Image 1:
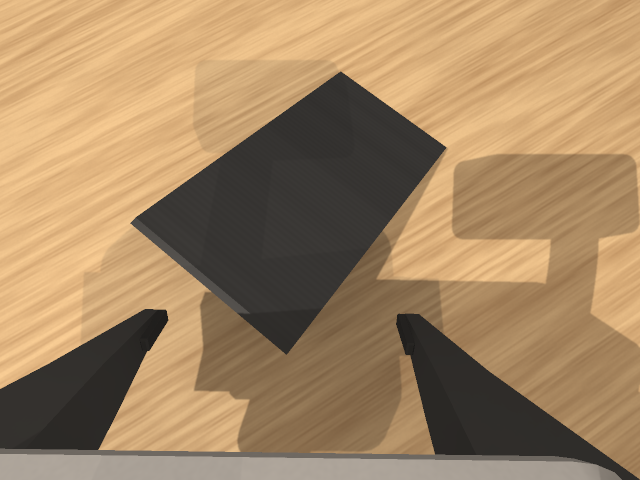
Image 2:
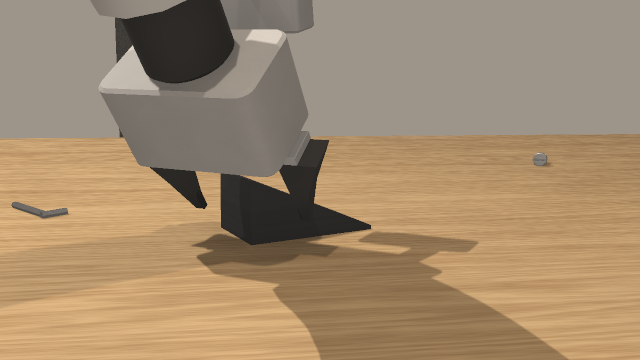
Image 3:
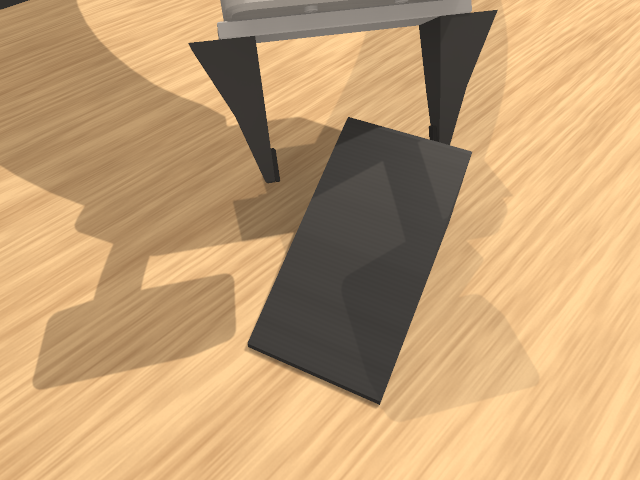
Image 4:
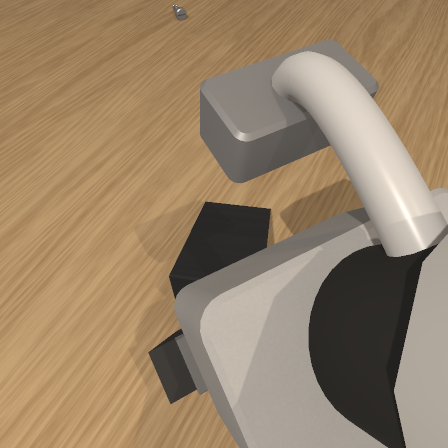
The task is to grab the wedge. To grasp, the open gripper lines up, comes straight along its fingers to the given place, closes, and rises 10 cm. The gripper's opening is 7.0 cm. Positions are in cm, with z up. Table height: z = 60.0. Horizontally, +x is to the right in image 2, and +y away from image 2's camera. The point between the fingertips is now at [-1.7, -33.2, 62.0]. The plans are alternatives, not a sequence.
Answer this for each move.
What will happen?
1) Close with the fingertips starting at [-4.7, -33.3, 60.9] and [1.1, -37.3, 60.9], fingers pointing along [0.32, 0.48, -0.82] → The fingers miss it, and close on air.
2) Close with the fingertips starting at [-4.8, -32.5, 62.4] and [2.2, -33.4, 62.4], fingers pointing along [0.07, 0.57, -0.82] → It slips out as the fingers close.
